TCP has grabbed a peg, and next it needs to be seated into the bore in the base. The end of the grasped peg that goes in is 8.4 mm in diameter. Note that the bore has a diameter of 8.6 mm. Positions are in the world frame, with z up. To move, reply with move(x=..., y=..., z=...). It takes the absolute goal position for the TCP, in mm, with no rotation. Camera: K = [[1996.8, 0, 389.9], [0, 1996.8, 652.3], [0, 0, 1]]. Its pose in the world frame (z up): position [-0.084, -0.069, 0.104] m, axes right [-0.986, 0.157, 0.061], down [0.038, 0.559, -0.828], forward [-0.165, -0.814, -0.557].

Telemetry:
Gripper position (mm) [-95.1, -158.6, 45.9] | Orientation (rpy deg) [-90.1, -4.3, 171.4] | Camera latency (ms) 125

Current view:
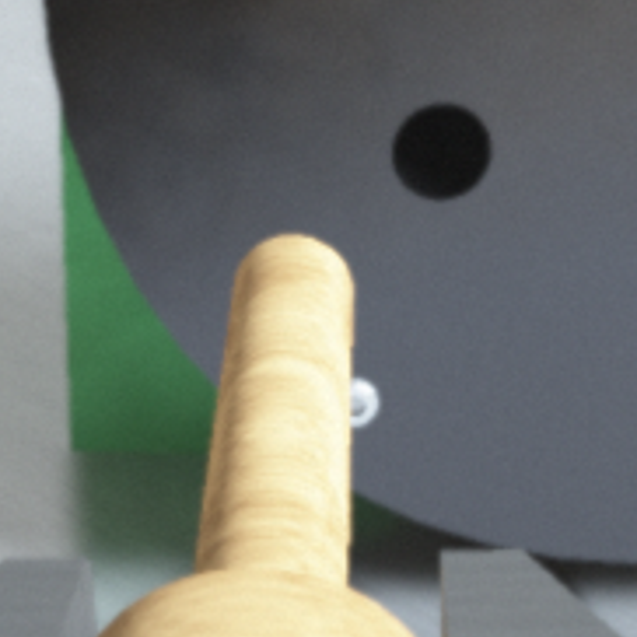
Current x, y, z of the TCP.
[-95.1, -158.6, 45.9]
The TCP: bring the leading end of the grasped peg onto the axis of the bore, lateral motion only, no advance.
move(x=-108.7, y=-157.4, z=45.1)
